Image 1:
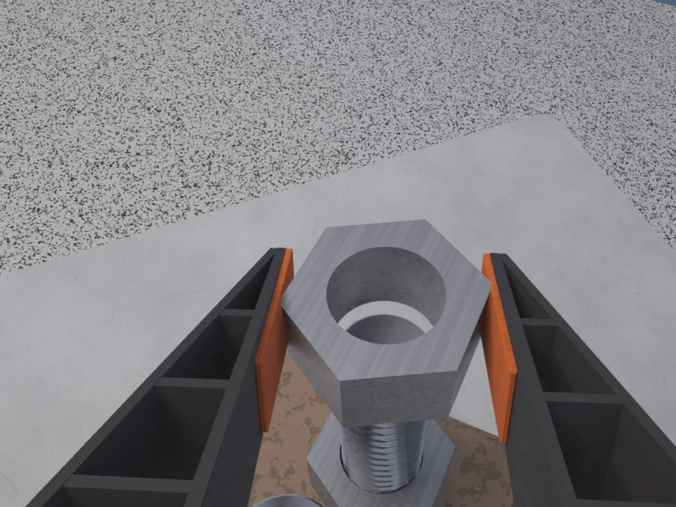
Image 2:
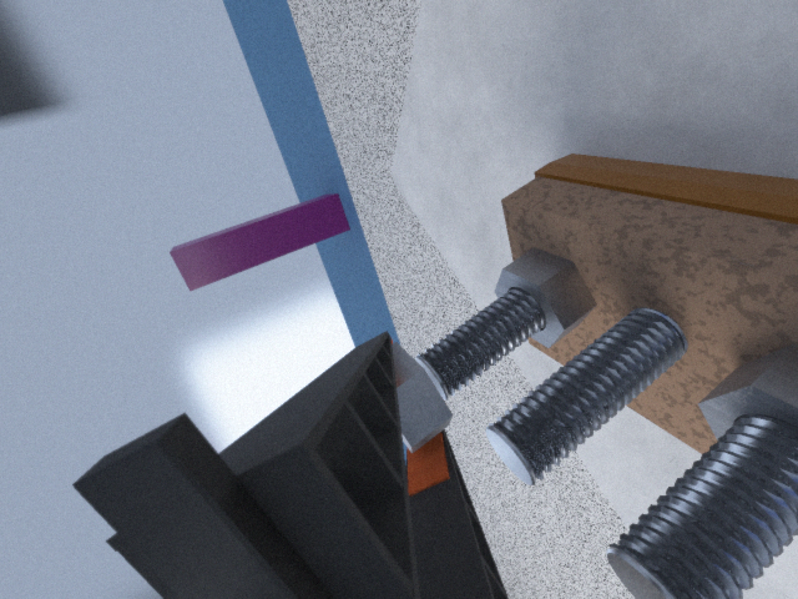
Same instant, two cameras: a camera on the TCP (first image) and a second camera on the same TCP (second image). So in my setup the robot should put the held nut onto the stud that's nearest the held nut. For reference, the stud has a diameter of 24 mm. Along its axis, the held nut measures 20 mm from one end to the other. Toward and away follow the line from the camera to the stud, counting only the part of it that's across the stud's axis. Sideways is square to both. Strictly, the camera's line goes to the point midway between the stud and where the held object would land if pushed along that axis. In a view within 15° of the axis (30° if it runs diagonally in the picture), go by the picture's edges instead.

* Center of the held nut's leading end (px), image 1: [384, 345]
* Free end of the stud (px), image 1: [384, 353]
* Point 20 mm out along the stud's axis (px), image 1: [386, 304]
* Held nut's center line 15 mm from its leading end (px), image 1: [385, 307]
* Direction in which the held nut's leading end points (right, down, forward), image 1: [0.04, 0.63, 0.78]
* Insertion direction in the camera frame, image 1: [0.03, 0.63, 0.78]
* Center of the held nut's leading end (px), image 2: [423, 383]
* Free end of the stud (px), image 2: [430, 378]
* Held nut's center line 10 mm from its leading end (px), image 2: [404, 397]
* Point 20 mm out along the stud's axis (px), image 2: [392, 406]
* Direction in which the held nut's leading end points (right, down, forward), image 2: [0.81, -0.54, 0.23]
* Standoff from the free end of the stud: 4 mm
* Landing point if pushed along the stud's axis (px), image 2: [430, 378]
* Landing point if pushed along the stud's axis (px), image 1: [384, 353]
